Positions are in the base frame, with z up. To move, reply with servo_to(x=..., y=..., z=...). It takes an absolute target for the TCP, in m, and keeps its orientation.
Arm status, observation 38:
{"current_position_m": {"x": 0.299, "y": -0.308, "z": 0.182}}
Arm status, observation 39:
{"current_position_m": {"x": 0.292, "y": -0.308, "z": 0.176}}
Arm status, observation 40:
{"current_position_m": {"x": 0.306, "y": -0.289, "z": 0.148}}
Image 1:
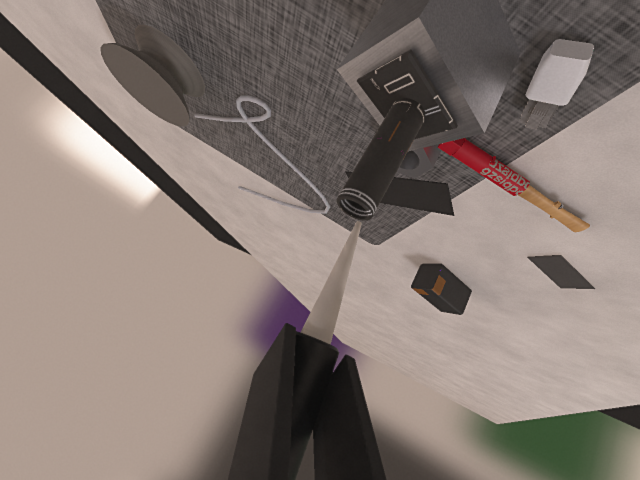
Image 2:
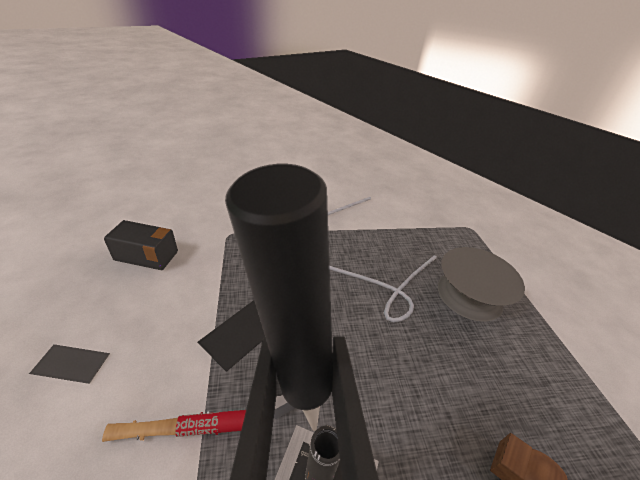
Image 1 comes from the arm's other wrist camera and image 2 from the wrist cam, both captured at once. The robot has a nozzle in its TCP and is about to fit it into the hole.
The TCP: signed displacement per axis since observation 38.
{"x": 0.007, "y": 0.019, "z": -0.034}

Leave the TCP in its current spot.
servo_to(x=0.306, y=-0.289, z=0.148)

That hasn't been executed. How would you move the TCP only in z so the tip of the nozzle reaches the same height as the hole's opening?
servo_to(x=0.306, y=-0.289, z=0.148)
